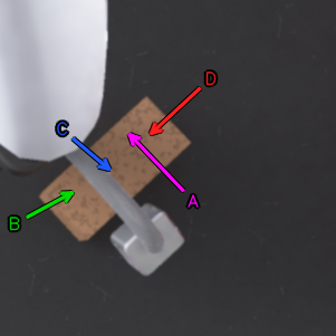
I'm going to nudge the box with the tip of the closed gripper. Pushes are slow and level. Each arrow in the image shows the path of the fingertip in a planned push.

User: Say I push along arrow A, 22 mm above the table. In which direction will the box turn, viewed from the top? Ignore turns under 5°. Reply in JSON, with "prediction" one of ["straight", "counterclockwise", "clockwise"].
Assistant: {"prediction": "counterclockwise"}
